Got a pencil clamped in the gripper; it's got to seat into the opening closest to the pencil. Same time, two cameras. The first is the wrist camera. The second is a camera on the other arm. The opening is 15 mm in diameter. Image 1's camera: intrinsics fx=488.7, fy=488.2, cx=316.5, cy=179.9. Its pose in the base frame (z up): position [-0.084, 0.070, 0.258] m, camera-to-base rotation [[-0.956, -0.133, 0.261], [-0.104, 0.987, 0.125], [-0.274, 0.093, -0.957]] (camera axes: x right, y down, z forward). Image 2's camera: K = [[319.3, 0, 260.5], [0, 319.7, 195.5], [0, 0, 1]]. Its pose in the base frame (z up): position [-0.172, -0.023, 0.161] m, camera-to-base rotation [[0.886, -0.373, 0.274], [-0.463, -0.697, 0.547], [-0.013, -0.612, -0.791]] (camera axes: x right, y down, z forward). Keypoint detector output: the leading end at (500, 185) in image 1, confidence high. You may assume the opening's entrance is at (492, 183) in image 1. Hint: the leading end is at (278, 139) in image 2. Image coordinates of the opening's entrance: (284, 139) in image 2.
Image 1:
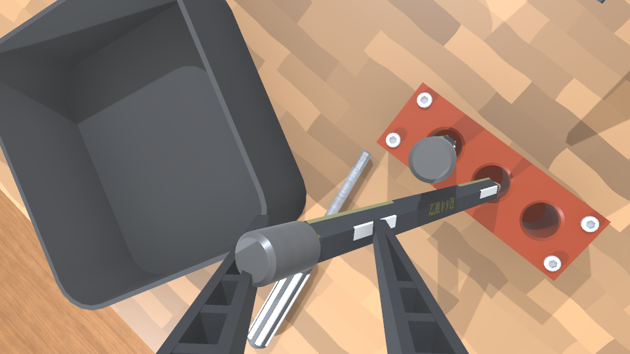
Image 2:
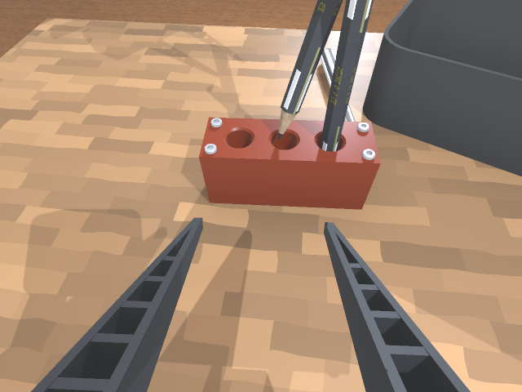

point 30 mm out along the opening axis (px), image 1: (497, 191)
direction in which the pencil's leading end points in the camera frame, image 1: [0.60, -0.08, 0.80]
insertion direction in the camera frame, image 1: [0.27, -0.09, 0.96]
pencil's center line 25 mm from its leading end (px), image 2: (294, 97)
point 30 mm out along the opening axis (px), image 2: (287, 91)
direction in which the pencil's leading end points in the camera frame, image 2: [-0.28, 0.73, 0.62]
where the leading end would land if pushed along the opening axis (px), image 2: (278, 140)
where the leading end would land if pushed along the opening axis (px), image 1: (500, 185)
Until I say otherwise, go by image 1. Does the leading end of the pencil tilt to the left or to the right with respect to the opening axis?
right
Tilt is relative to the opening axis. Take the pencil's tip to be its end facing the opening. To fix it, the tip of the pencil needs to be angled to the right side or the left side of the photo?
It needs to be angled to the left side.
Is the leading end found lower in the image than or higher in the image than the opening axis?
lower
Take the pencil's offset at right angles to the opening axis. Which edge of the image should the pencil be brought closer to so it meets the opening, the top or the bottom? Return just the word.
top
